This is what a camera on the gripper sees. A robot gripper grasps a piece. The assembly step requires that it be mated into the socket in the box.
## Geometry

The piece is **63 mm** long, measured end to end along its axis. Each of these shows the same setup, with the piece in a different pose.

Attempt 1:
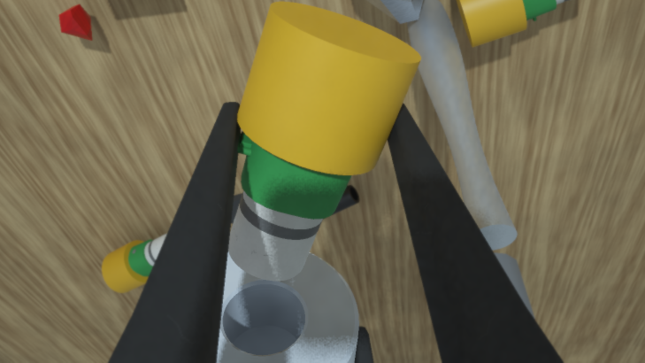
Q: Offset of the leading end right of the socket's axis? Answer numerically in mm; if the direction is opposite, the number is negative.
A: +1

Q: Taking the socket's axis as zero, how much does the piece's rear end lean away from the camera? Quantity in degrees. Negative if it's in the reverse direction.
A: +11

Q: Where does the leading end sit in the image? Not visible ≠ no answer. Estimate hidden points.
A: [265, 254]

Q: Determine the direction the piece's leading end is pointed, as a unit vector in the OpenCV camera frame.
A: [-0.31, 0.87, 0.38]

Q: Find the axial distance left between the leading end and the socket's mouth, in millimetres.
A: 15

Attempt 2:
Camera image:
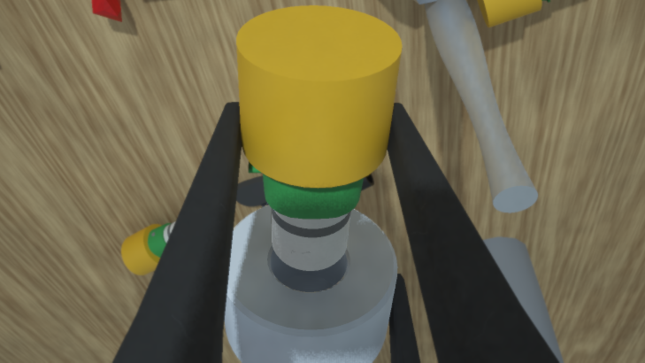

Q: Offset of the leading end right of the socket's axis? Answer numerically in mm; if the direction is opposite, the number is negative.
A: 0

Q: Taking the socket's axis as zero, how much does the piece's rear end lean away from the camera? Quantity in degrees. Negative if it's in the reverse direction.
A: 0

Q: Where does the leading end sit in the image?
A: [309, 242]

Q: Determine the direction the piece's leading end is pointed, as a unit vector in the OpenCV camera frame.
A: [-0.03, 0.80, 0.59]

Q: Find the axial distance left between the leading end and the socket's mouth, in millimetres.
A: 7

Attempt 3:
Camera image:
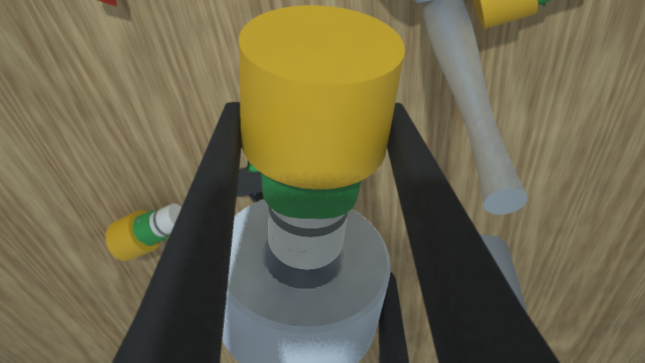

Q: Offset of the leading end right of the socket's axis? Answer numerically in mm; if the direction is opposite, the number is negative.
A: 0

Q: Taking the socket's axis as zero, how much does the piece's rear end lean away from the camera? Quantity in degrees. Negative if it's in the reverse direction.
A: 0

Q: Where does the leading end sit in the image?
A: [305, 240]

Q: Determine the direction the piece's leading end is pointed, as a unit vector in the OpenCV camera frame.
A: [-0.05, 0.79, 0.61]

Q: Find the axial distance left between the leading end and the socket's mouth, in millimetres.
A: 7

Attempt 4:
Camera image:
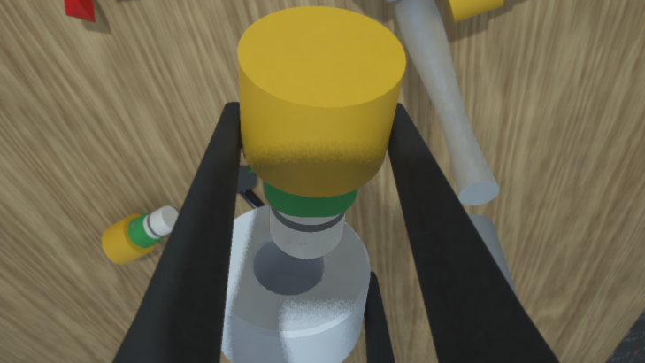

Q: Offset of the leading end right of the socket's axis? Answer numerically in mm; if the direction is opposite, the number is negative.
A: +5

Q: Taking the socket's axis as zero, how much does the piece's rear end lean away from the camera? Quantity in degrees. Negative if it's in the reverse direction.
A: -6

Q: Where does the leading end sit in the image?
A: [305, 228]

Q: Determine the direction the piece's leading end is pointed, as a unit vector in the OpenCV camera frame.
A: [-0.05, 0.71, 0.70]

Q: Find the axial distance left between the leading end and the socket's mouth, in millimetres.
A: 17
